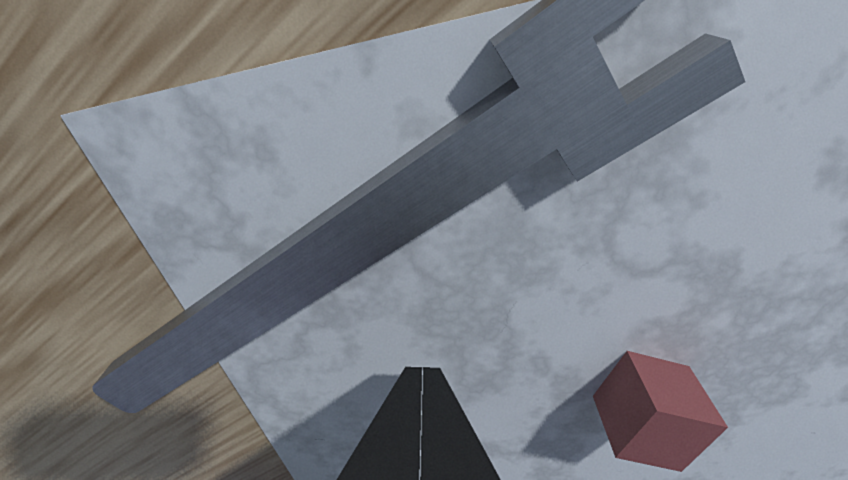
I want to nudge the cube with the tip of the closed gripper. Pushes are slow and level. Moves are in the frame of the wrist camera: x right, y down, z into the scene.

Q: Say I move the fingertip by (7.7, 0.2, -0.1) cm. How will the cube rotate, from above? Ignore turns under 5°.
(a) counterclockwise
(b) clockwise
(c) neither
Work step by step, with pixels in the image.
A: The push goes from (422, 378) to (655, 383).
In the image, it goes mostly right.
The center of mass is at (653, 410).
The push's line passes above the center of mass.
Pushing right, above the center of mass, turns it clockwise.
Answer: b
